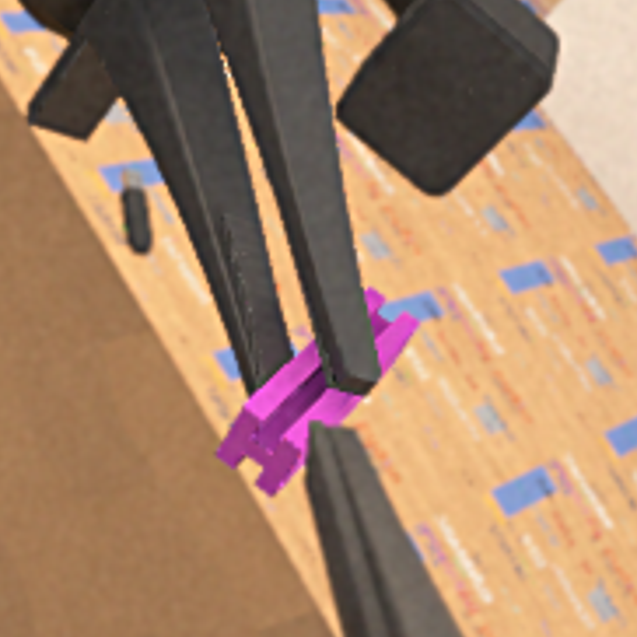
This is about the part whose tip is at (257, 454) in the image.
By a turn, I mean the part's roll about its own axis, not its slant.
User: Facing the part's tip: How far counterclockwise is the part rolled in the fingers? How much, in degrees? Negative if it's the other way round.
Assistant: 13

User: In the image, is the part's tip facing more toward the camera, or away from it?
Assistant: toward

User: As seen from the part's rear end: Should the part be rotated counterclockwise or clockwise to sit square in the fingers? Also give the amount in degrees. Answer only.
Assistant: counterclockwise, 13°

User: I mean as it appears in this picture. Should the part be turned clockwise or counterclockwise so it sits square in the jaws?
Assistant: clockwise
